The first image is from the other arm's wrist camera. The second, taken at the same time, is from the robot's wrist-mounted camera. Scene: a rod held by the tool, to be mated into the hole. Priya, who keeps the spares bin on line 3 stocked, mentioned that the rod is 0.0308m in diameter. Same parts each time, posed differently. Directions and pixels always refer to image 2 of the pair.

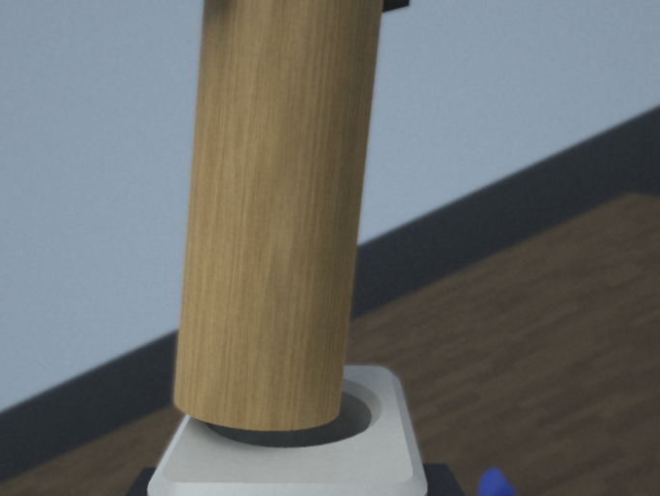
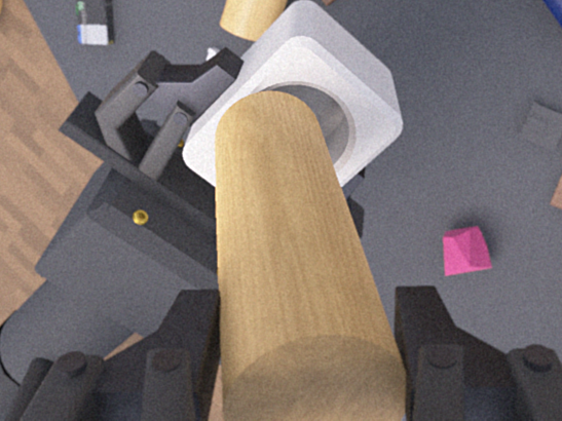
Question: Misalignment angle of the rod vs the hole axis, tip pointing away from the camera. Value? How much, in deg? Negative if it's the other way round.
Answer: 2.3
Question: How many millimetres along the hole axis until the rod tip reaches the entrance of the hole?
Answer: 3 mm

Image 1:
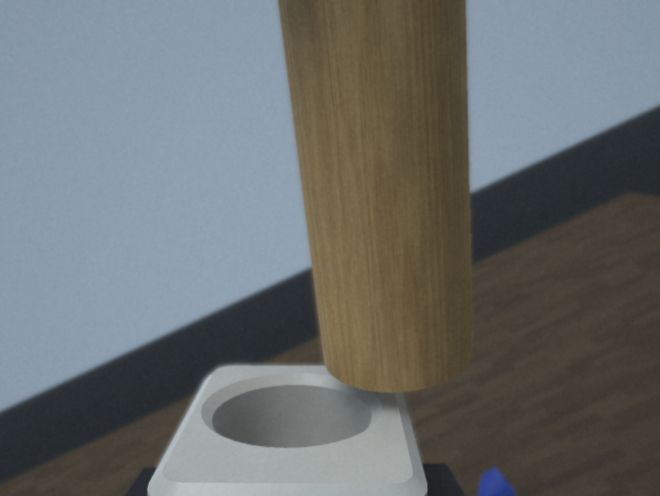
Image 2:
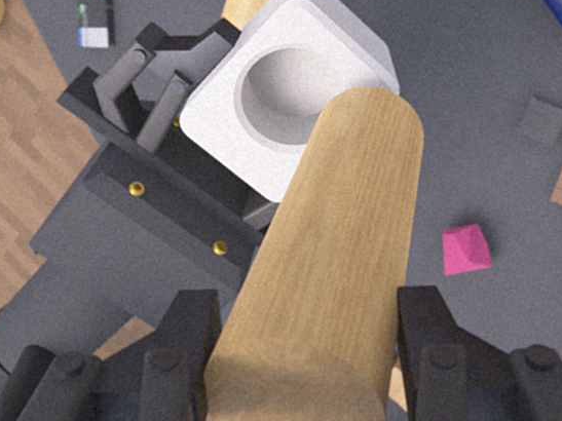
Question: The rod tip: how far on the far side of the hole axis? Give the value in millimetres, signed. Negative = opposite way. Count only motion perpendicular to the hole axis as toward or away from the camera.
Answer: 8
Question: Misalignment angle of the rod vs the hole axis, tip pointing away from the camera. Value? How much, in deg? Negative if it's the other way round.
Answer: -2.9
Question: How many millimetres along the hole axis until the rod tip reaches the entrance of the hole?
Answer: 8 mm

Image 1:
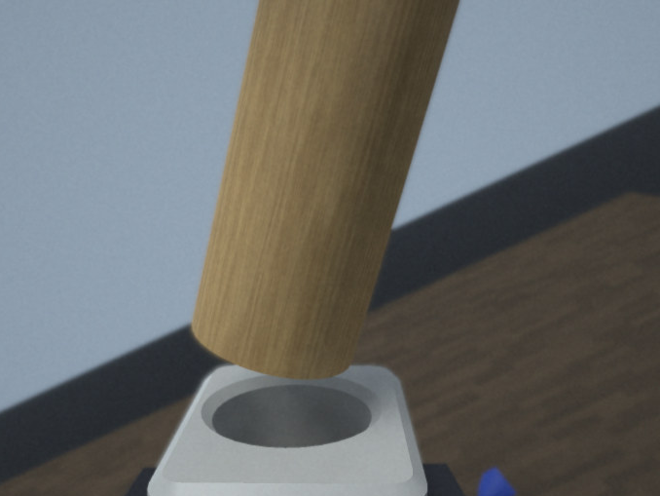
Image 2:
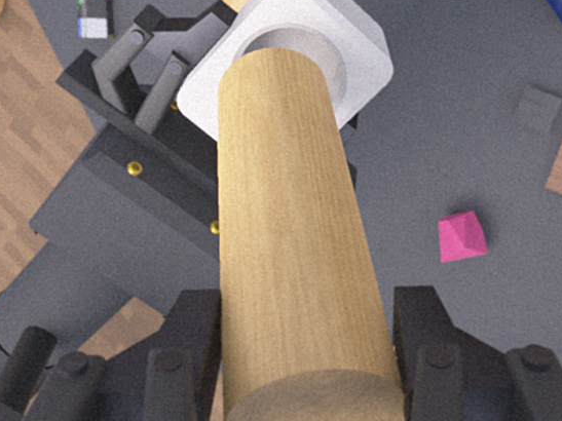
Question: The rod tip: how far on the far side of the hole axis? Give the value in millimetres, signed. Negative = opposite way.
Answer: 0
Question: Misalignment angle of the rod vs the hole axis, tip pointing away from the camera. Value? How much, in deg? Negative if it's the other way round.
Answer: -12.0
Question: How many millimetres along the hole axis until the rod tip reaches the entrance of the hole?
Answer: 14 mm
